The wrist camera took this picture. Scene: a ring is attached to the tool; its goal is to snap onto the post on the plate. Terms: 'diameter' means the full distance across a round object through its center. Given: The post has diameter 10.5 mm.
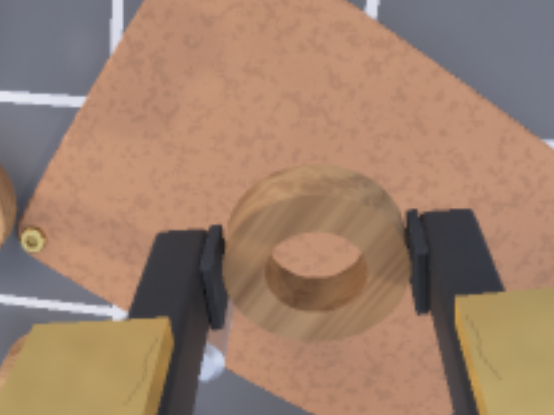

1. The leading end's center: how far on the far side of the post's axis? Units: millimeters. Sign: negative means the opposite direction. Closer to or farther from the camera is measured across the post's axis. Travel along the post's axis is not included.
-36.0
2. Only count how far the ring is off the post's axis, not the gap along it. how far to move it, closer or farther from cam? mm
farther, 36.0 mm
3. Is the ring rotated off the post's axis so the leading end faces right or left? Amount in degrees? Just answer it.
left, 2 degrees
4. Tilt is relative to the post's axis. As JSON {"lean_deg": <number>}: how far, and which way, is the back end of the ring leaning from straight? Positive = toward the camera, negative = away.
{"lean_deg": -10}
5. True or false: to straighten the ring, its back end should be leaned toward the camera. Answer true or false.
true
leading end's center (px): [316, 239]
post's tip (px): [198, 366]
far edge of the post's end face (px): [197, 379]
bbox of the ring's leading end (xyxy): [227, 163, 405, 306]
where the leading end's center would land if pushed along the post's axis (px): [316, 226]
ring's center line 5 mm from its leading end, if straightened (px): [316, 252]
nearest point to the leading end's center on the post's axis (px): [195, 382]
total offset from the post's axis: 40.9 mm
